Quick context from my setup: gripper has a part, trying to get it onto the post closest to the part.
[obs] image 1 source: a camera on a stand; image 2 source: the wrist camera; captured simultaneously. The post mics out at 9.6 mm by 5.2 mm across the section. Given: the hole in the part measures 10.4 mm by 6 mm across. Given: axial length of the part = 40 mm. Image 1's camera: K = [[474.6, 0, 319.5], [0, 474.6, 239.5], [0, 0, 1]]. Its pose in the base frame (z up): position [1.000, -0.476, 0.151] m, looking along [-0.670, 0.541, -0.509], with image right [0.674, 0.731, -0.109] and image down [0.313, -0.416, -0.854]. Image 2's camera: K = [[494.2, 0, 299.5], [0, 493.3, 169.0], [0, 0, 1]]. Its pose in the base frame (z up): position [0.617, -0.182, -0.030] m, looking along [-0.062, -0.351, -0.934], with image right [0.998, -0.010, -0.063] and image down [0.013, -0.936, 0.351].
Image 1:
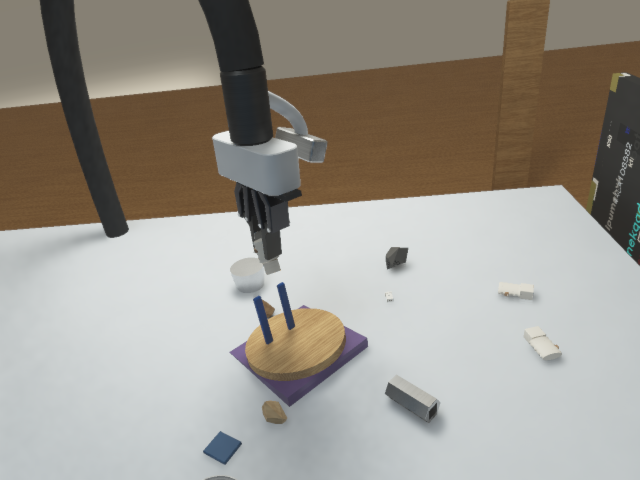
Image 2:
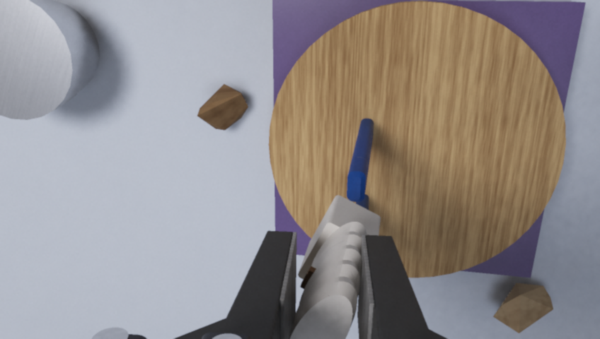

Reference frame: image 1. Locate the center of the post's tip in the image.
(280, 283)
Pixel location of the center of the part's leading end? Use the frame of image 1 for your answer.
(273, 270)
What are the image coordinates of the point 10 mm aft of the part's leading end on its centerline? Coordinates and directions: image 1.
(270, 263)
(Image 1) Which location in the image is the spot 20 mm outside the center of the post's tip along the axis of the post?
(276, 268)
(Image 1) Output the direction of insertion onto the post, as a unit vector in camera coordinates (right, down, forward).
[0.18, 0.88, 0.43]
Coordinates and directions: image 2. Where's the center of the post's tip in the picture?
(355, 188)
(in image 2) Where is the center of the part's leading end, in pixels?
(344, 230)
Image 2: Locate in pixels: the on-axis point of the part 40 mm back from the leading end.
(317, 337)
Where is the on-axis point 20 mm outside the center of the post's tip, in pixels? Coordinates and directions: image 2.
(350, 218)
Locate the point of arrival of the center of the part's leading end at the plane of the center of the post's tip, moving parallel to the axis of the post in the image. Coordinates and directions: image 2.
(350, 200)
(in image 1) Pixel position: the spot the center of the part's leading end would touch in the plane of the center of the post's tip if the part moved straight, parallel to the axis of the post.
(276, 284)
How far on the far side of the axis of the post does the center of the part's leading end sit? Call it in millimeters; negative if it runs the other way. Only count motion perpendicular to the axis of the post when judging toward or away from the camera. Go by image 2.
4.2
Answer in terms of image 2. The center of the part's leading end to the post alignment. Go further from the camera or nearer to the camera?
Nearer
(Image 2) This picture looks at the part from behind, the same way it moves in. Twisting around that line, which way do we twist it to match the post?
Counterclockwise.
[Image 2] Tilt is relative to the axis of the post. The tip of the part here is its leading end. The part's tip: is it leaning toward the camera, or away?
toward
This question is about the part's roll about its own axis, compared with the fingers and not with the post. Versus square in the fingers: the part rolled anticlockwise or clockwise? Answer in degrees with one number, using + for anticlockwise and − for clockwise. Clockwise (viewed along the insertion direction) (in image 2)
-24
